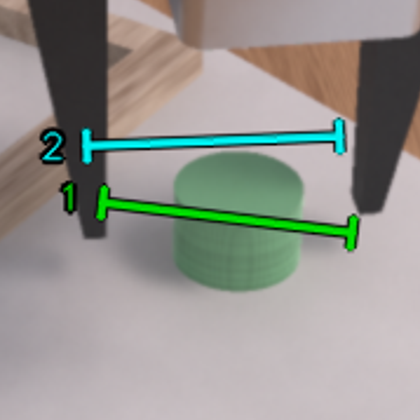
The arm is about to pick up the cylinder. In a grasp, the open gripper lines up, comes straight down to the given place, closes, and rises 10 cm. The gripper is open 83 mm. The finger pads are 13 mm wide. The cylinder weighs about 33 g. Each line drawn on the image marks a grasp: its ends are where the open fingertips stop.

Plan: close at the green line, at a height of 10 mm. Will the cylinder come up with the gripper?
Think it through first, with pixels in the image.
Open fingertips: (102, 202) and (352, 232)
Way in: clear.
The fingers overlap it by 17 mm from their tips.
Width at the pads: 41 mm
Once gripped, the pads press on it head-on.
Weight: about 33 g
Center of mass: (237, 220), 6 mm horizontally from the middle of where it's gripped
The pads can hold that.
Answer: Yes.
